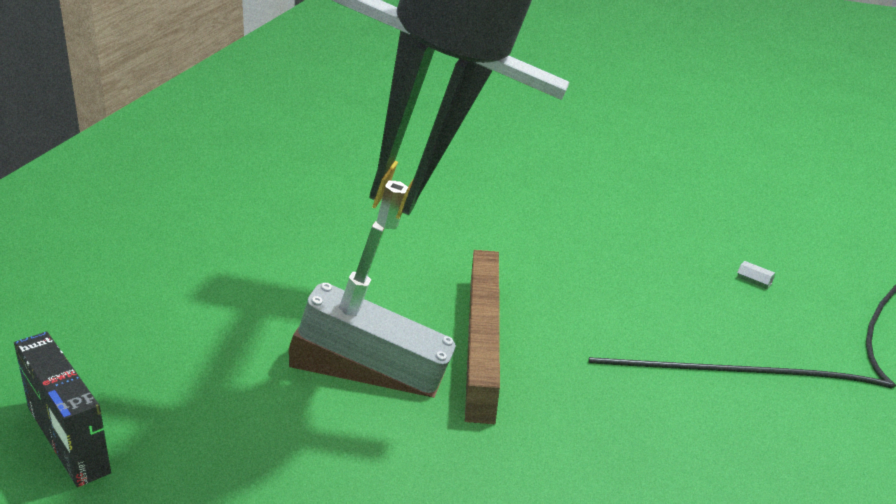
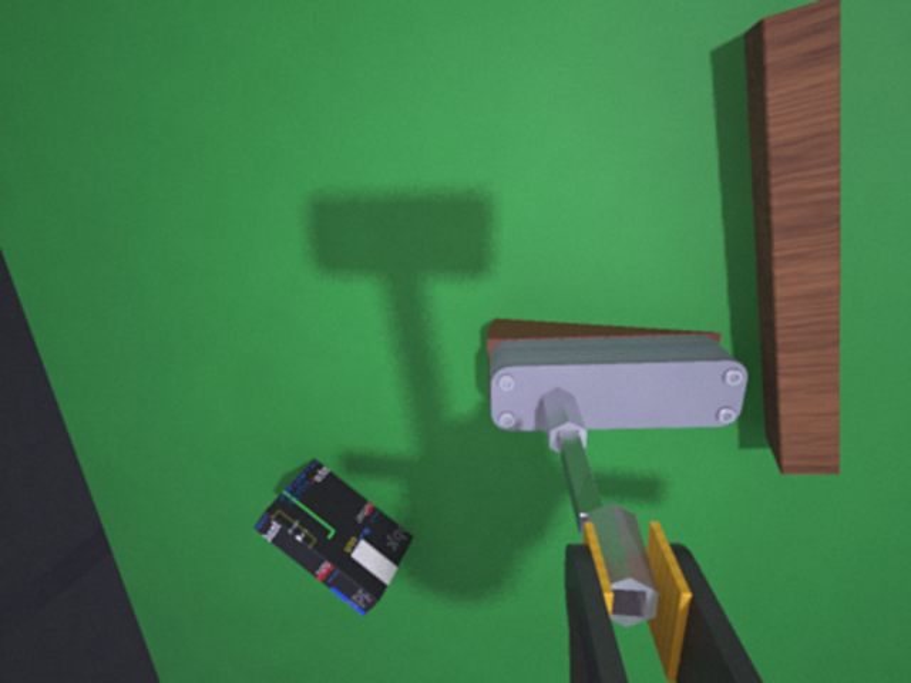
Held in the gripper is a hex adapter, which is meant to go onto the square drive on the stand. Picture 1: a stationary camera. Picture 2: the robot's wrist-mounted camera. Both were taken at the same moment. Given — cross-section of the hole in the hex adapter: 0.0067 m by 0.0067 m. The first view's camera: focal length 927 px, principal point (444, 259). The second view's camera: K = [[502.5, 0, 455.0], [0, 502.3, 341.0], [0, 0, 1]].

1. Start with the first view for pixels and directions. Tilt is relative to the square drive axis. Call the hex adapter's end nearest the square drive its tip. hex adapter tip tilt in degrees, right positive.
4.8

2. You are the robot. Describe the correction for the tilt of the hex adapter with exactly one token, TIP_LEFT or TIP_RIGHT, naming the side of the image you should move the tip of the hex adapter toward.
TIP_LEFT

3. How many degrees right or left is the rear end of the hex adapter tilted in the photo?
4.8° left.

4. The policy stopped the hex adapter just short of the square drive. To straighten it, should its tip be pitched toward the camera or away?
Its tip should be pitched away from the camera.

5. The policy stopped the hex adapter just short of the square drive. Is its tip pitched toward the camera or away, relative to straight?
Its tip is pitched toward the camera.

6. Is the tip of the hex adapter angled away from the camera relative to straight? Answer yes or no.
no

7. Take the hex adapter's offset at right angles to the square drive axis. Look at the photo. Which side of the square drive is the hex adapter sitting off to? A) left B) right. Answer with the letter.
B

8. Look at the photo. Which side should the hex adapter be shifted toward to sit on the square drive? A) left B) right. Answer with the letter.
A

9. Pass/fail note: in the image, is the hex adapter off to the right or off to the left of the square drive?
Off to the right

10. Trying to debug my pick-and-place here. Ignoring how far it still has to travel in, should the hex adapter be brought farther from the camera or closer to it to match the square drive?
Closer

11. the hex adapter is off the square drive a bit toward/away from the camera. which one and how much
away, 1.7 mm

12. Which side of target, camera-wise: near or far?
Far.
